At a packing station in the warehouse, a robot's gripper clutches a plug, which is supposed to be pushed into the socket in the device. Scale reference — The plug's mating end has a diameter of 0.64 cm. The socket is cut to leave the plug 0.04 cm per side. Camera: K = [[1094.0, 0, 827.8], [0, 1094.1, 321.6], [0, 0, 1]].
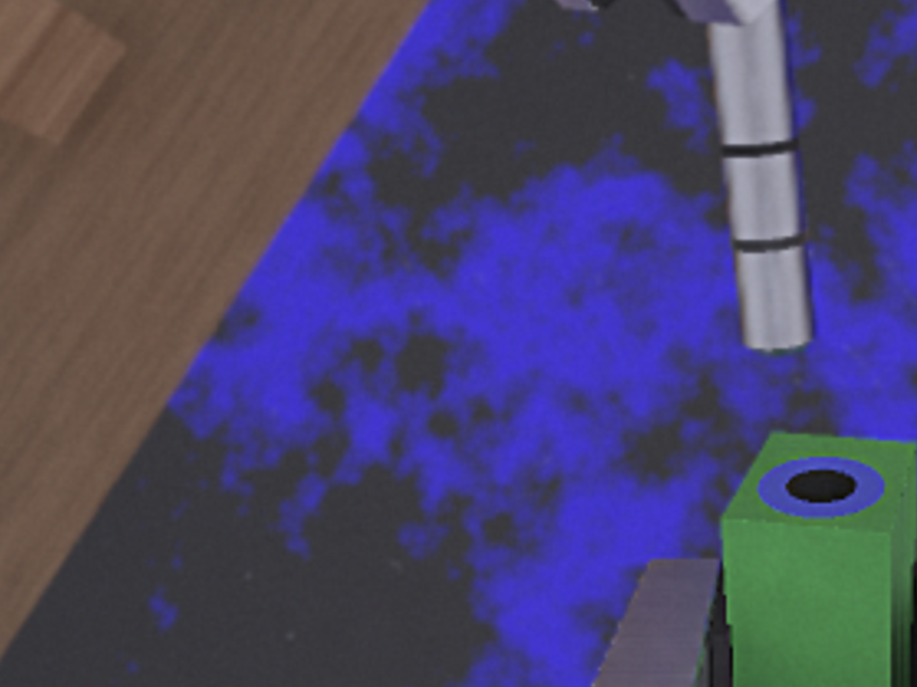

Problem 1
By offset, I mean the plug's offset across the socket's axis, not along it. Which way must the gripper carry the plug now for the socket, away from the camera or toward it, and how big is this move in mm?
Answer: Away from the camera, 11 mm.

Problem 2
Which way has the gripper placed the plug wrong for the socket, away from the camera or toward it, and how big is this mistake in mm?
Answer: Toward the camera, 11 mm.

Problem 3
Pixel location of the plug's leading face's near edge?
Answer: [780, 356]

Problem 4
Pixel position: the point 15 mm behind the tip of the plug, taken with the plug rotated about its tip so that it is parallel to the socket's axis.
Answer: [774, 171]

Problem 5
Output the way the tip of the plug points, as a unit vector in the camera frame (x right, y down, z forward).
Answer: [0.09, 0.96, 0.28]

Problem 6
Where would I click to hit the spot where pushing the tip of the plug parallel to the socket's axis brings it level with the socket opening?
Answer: [787, 544]

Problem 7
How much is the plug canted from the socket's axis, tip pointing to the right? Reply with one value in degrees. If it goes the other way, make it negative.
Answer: 4

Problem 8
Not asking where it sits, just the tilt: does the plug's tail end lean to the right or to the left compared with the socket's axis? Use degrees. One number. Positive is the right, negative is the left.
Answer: -4

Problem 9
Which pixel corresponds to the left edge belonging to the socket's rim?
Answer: [785, 487]

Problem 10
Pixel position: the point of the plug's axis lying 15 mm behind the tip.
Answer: [762, 170]

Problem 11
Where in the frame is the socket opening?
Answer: [821, 485]

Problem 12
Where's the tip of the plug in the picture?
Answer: [780, 348]

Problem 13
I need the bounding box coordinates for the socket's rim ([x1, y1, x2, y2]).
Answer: [785, 469, 857, 503]
